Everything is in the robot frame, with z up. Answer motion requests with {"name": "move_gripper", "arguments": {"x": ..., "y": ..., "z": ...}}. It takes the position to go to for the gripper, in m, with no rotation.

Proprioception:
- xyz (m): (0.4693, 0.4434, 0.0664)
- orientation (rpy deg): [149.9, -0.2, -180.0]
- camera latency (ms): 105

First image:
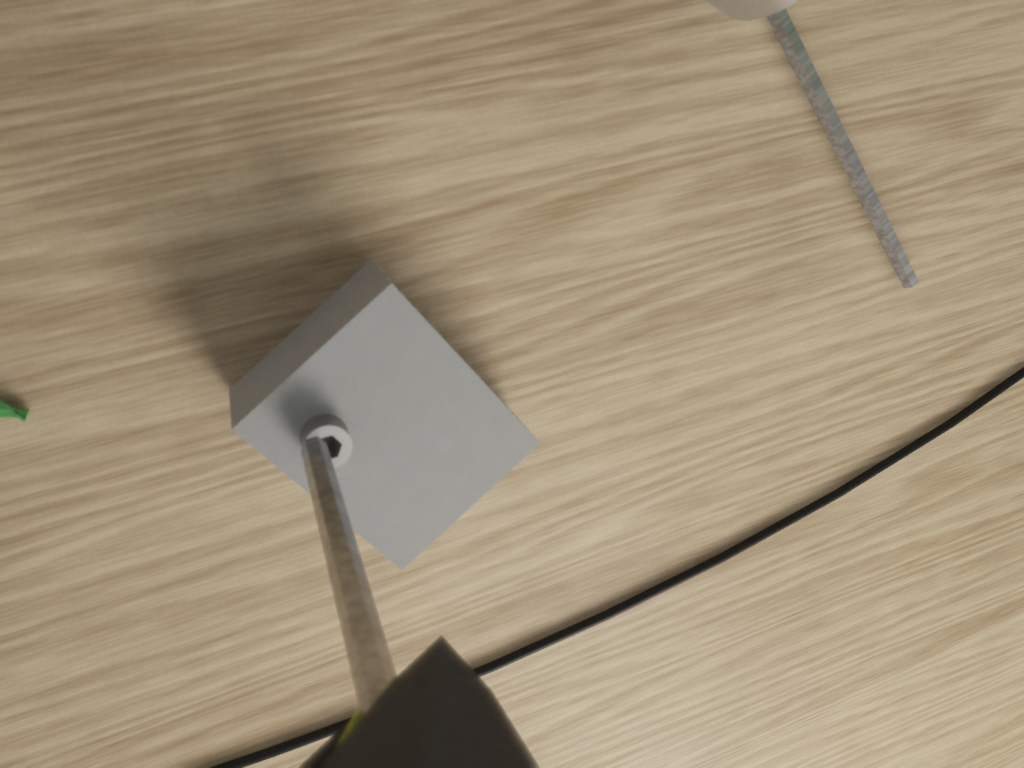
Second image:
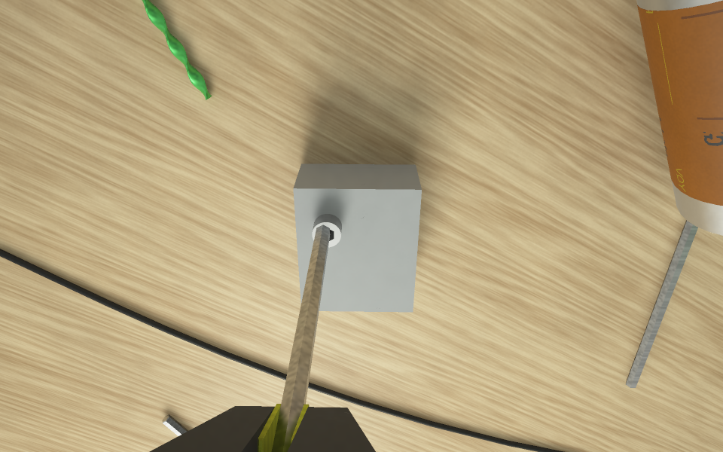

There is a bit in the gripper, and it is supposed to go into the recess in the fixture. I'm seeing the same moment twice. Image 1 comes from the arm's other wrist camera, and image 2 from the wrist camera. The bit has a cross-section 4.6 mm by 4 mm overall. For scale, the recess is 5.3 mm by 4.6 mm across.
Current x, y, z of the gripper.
(0.4693, 0.4434, 0.0664)
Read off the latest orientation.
[149.9, -0.2, -180.0]
